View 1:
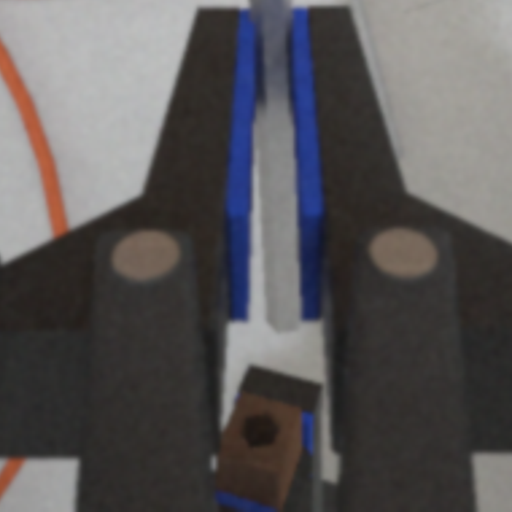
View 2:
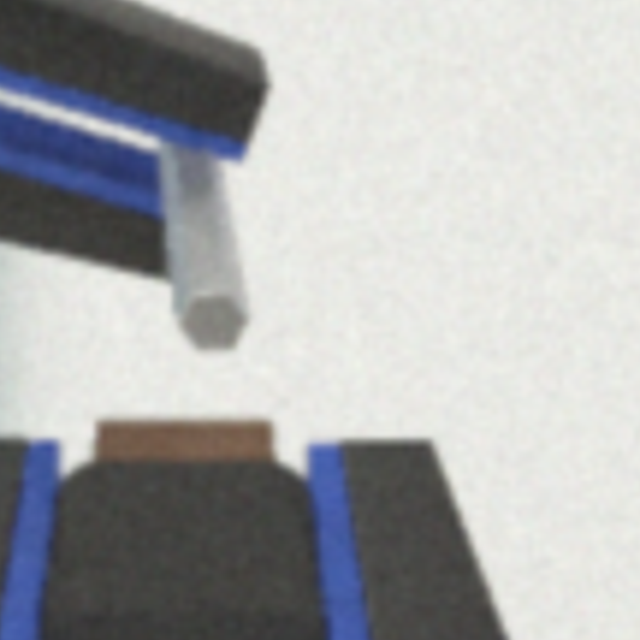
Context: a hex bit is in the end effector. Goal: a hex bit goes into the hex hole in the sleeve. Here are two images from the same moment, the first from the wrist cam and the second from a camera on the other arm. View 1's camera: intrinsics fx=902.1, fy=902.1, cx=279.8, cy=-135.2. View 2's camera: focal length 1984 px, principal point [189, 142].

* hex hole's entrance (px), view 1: [259, 428]
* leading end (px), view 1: [285, 320]
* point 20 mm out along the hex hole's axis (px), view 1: [259, 301]
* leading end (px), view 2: [213, 322]
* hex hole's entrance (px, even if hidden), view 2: [184, 487]
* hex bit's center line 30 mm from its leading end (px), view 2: [193, 180]
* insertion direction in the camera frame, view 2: [0.00, 0.32, -0.95]
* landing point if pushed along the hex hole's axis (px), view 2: [216, 441]
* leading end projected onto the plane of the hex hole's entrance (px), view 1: [284, 422]

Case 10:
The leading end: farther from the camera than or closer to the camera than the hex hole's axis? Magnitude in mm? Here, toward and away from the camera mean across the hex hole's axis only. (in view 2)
closer, 2.8 mm

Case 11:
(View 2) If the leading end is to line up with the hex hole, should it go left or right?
left

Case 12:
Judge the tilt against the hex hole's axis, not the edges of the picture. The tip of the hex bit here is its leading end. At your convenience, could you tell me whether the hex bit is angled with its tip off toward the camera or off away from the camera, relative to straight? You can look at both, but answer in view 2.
Toward

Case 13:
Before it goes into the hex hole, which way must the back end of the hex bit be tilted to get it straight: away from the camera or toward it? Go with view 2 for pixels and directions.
The back end must be tilted 2.1° toward the camera.

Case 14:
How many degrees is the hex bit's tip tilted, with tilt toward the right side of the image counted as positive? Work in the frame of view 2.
2.3°

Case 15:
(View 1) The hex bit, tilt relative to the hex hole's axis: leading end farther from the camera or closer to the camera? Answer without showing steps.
farther
